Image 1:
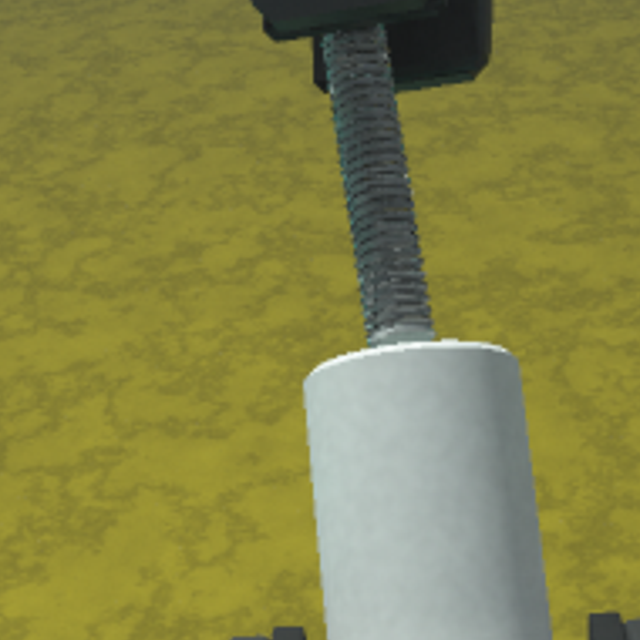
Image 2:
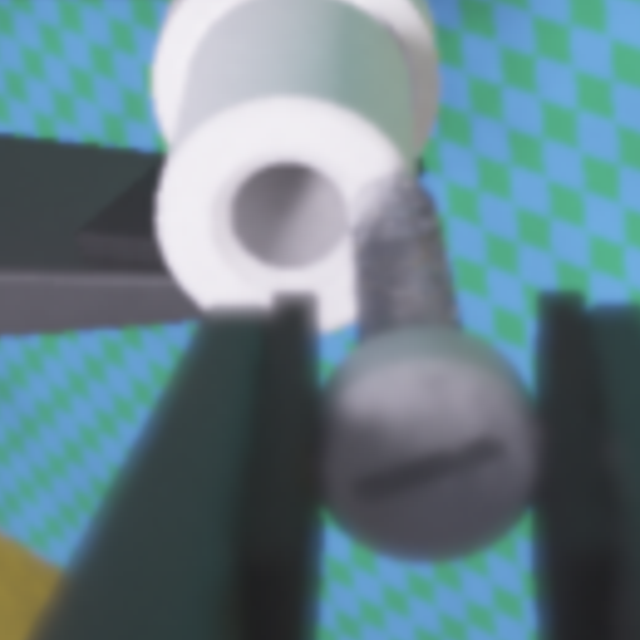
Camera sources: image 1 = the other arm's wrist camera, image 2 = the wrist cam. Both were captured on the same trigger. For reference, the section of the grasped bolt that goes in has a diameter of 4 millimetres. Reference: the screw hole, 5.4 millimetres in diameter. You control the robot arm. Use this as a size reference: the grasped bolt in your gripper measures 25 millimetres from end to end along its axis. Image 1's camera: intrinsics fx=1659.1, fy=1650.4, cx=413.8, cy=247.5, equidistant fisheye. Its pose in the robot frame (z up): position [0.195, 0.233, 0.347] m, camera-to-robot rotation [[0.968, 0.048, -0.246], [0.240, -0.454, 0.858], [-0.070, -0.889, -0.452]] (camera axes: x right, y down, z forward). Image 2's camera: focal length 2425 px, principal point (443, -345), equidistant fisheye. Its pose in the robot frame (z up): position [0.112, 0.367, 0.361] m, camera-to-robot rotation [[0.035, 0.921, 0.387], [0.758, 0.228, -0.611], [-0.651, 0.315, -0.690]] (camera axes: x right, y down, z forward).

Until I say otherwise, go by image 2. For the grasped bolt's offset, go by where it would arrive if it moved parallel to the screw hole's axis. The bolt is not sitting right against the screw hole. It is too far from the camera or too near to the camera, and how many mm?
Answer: Too near to the camera, by 1.6 mm.
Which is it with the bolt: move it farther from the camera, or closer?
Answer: Move it farther from the camera, 1.6 mm.
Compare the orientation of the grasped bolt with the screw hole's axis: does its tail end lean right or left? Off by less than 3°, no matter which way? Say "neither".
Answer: neither
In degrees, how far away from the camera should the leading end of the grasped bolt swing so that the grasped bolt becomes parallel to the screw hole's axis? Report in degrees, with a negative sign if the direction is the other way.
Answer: -4
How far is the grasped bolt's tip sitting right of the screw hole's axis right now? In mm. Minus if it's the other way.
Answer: +4.5
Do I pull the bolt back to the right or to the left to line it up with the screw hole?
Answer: left
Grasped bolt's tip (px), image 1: (402, 342)
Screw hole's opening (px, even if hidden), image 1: (410, 367)
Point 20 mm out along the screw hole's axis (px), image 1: (374, 26)
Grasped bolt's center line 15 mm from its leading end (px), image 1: (363, 103)
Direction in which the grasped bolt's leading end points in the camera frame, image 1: [0.15, 0.92, -0.35]
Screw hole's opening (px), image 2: (288, 223)
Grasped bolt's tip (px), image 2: (392, 215)
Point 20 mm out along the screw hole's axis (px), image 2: (274, 440)
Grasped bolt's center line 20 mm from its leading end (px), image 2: (420, 408)
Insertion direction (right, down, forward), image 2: [-0.03, -0.17, 0.98]
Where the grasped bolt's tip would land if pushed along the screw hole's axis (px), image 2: (391, 191)
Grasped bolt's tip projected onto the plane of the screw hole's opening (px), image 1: (407, 388)
